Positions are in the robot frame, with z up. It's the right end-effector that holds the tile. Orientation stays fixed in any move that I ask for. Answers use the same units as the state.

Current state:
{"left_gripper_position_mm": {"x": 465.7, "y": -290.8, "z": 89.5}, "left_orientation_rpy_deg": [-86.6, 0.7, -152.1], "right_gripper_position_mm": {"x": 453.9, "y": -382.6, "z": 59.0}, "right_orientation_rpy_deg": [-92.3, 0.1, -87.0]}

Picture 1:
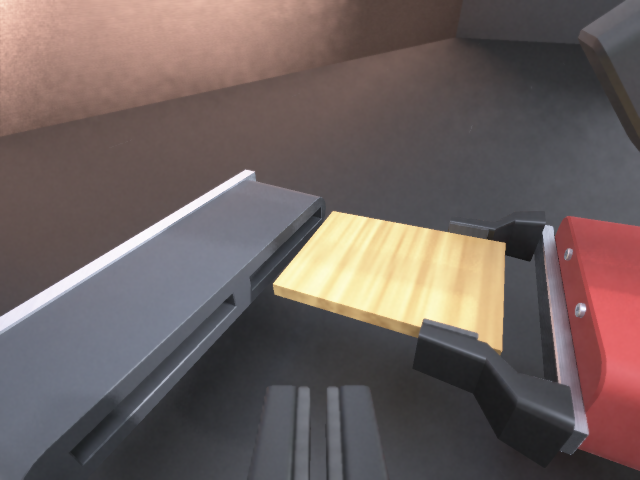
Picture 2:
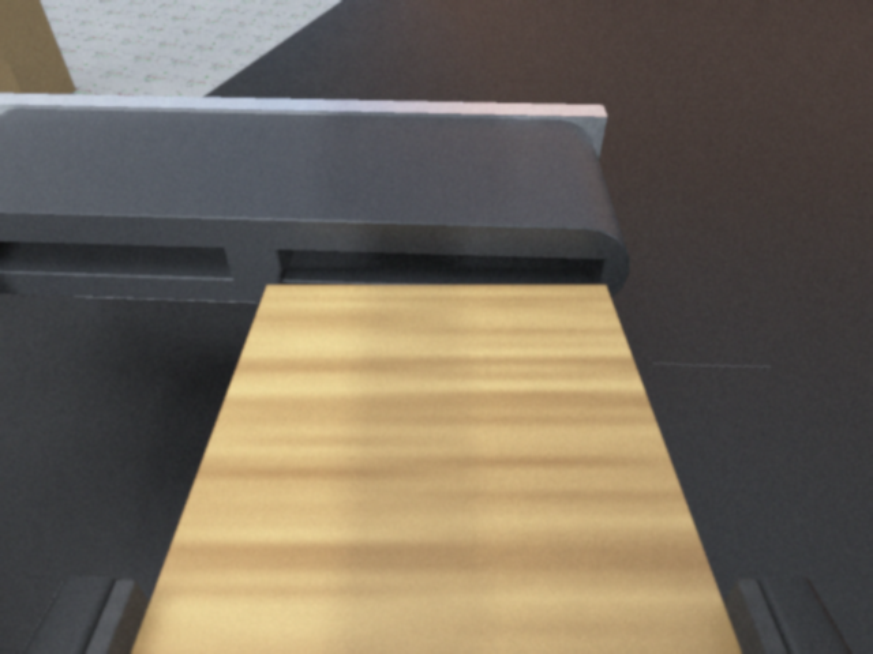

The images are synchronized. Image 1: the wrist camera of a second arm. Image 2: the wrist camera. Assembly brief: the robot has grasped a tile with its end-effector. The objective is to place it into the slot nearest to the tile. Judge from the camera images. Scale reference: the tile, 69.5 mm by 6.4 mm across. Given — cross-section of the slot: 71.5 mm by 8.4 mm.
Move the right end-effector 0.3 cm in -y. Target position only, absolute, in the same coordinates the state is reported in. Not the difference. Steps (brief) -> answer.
Now at {"x": 453.9, "y": -382.6, "z": 59.0}
Move by {"x": 0.0, "y": -3.0, "z": 0.0}
x: 453.9 + 0.0 = 453.9
y: -382.6 - 3.0 = -385.6
z: 59.0 + 0.0 = 59.0
Answer: {"x": 453.9, "y": -385.6, "z": 59.0}
